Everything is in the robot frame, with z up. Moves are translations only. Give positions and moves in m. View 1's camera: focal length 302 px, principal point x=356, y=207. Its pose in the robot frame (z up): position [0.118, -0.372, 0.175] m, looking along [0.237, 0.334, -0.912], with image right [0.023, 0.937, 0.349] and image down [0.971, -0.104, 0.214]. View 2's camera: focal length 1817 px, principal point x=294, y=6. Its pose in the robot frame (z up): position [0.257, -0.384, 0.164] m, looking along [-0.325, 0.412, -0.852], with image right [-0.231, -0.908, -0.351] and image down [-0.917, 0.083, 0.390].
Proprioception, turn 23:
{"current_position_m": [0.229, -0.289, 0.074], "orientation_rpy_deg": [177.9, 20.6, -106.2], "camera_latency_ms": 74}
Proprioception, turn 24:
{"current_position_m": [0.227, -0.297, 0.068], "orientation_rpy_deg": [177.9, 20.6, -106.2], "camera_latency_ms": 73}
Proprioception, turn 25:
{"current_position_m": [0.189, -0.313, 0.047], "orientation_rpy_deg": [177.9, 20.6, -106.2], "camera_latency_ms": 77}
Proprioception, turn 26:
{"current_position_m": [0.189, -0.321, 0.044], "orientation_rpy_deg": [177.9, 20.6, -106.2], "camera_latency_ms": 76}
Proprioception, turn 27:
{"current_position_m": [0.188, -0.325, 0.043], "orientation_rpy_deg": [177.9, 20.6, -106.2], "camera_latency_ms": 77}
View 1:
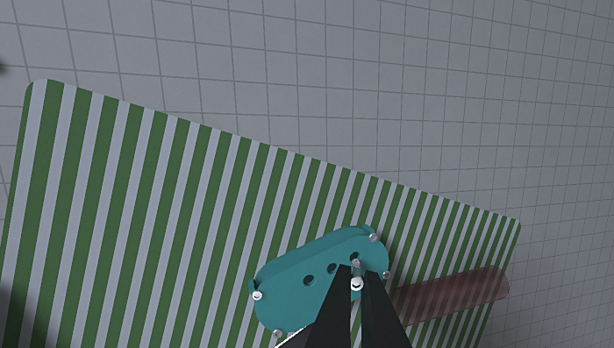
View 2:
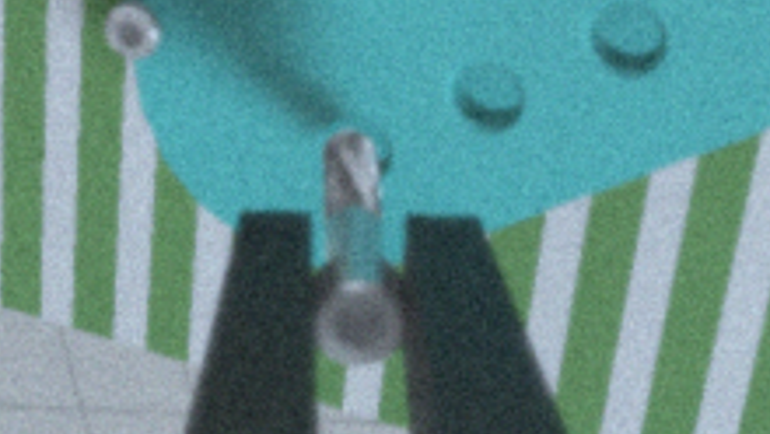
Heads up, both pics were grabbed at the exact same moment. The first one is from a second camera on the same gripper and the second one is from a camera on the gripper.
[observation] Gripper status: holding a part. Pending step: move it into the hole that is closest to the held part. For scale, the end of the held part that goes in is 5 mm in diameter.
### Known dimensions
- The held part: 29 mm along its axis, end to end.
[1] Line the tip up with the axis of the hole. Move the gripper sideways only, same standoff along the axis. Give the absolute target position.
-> [0.187, -0.324, 0.043]
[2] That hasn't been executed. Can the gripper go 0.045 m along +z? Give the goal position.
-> [0.188, -0.325, 0.088]
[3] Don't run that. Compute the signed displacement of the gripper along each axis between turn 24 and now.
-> [-0.039, -0.028, -0.025]
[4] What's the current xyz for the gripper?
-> [0.188, -0.325, 0.043]
